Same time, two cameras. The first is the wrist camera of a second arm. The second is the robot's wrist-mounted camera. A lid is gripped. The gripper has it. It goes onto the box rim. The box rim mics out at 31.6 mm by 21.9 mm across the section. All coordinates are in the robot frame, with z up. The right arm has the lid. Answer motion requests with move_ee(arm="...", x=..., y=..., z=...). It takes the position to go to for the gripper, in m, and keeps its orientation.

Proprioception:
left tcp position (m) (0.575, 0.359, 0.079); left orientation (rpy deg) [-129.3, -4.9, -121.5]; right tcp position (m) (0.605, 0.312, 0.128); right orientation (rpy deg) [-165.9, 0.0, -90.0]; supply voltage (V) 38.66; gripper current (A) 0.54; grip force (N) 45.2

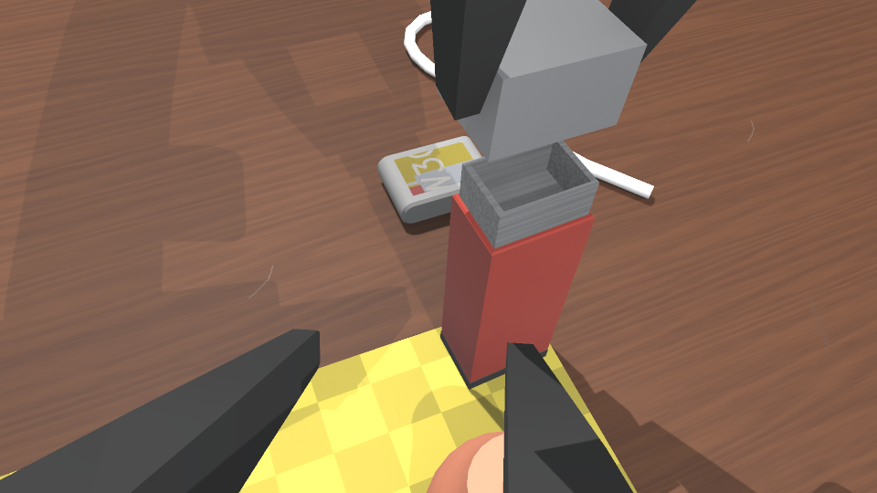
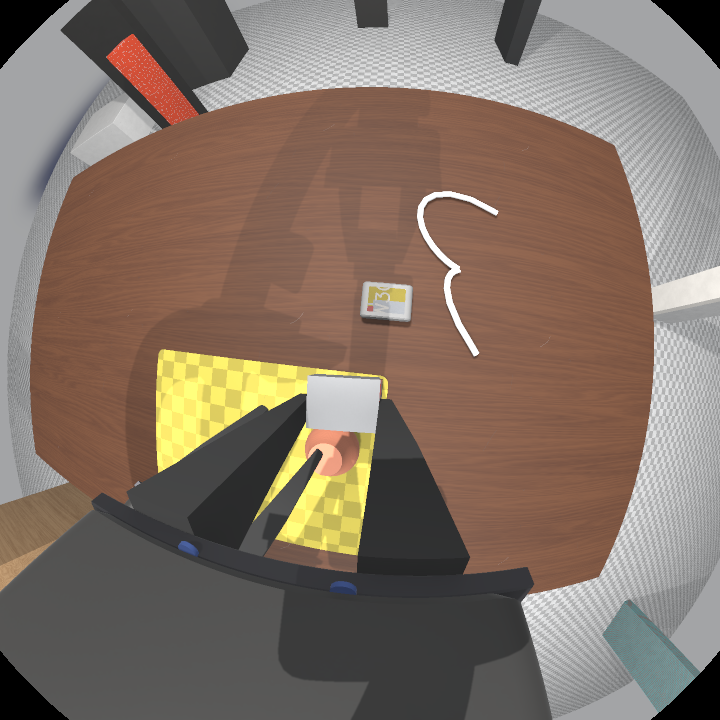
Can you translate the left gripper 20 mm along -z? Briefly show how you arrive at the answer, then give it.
Now at (0.575, 0.359, 0.079)
Move by (0.000, 0.000, -0.020)
x: 0.575 + 0.000 = 0.575
y: 0.359 + 0.000 = 0.359
z: 0.079 - 0.020 = 0.059
Answer: move_ee(arm="left", x=0.575, y=0.359, z=0.059)
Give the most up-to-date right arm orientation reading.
[-165.9, 0.0, -90.0]
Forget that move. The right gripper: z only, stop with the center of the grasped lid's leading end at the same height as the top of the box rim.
move_ee(arm="right", x=0.605, y=0.312, z=0.109)
